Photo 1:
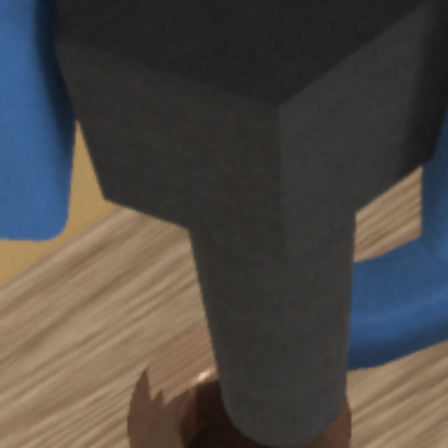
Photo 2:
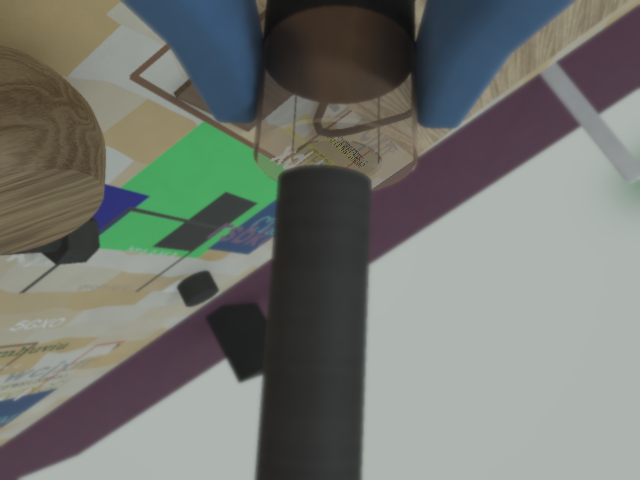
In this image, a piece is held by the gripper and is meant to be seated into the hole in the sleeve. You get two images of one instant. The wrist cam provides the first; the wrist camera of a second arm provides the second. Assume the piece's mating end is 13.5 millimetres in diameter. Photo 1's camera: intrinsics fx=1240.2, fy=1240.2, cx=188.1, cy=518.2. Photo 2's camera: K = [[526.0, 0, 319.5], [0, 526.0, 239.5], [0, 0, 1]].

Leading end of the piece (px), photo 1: (283, 388)
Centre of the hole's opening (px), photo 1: (239, 422)
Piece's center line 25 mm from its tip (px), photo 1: (276, 288)
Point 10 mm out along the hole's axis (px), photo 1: (241, 391)
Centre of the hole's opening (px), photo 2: (335, 163)
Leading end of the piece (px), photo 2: (324, 182)
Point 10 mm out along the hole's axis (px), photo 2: (333, 223)
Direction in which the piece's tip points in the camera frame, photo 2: [0.05, -0.97, 0.23]
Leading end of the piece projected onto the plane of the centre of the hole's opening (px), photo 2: (326, 148)
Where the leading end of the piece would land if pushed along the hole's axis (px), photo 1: (281, 406)

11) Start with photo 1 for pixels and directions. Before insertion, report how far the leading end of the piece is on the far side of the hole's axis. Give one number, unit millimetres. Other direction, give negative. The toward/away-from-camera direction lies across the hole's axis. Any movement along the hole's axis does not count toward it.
2.5

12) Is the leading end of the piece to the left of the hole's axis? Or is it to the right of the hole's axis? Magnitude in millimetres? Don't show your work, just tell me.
Right, 4.5 mm

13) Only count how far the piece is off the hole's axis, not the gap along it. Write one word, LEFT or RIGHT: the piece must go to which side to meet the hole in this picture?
LEFT

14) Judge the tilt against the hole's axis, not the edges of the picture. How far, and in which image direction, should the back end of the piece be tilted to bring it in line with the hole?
5° to the right

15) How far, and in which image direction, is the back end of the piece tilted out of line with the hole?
5° to the left

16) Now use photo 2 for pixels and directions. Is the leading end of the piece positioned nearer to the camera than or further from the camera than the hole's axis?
Nearer

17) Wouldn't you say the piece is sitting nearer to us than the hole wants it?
Yes

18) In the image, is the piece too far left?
Yes

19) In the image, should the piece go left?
No
